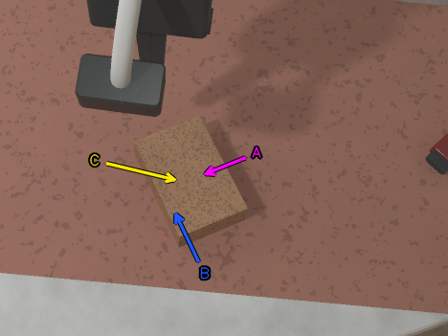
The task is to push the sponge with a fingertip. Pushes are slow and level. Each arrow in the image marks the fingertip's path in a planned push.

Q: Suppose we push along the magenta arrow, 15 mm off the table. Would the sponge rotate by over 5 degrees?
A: No.
